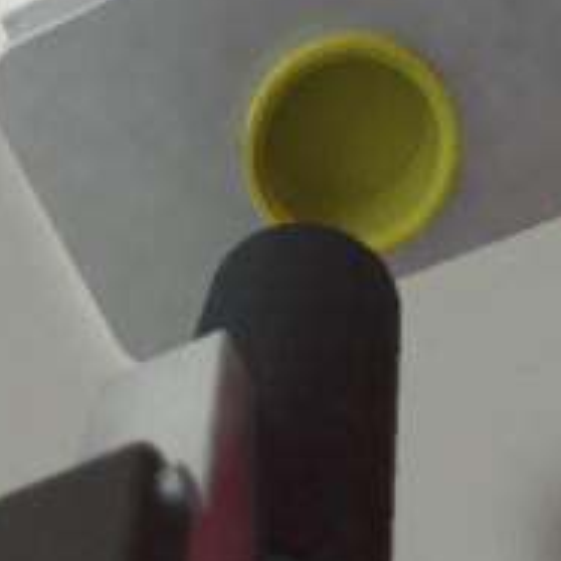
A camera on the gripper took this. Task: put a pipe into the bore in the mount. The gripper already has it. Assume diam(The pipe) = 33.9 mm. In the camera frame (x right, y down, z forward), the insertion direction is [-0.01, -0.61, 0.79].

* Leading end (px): x=303, y=316
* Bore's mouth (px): x=352, y=156
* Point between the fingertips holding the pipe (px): x=259, y=531
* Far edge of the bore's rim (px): x=362, y=241
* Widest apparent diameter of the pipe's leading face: 195 px
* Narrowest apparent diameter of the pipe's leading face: 176 px
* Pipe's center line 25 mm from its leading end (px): x=290, y=391
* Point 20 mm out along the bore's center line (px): x=359, y=191
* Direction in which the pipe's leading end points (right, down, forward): [0.11, -0.65, 0.75]
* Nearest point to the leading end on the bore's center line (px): x=367, y=228
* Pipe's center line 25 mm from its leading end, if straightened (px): x=308, y=385
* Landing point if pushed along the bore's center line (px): x=297, y=235
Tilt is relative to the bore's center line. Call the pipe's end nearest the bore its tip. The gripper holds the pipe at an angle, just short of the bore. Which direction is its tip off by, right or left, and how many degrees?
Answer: Right, 7 degrees
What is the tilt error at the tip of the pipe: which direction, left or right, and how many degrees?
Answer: Right, 7°
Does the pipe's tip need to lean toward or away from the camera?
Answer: It needs to lean away from the camera.
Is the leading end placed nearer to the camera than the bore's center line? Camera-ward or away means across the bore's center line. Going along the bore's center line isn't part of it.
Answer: No
